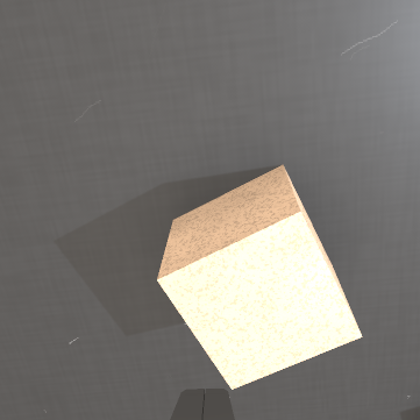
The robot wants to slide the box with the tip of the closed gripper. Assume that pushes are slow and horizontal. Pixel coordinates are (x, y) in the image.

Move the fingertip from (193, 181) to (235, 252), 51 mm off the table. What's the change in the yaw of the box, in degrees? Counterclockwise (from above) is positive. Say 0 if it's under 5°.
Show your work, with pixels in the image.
In the image, it goes mostly down.
The center of mass is at (258, 272). Projected to the push's height, it's at (260, 292).
The push's line passes through the center of mass.
Pushing down, through the center of mass, slides it with almost no turn.
Answer: 0
